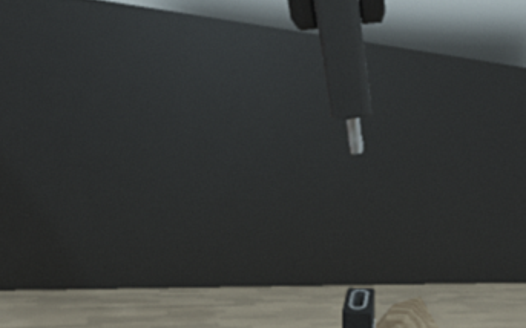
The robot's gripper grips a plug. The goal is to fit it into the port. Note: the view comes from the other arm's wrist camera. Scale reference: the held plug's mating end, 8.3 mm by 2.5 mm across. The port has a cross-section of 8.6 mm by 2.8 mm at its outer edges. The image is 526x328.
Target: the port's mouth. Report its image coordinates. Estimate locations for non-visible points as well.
(358, 299)
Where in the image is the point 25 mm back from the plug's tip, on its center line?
(339, 18)
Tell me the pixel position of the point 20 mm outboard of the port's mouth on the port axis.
(358, 218)
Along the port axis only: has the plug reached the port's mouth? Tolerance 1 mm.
no
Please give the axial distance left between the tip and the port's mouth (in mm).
34.8 mm
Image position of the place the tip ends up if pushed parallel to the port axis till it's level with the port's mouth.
(358, 299)
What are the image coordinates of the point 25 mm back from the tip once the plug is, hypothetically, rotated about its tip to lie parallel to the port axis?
(355, 17)
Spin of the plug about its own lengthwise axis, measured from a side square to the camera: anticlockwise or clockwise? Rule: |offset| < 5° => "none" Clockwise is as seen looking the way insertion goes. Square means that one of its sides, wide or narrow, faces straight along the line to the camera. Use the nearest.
none
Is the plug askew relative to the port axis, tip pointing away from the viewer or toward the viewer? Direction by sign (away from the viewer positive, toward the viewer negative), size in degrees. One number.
-6
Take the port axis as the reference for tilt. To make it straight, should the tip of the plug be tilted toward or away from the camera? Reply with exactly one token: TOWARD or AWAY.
AWAY
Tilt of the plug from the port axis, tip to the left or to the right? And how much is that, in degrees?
right, 7°
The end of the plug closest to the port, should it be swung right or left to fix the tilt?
It should be swung left.
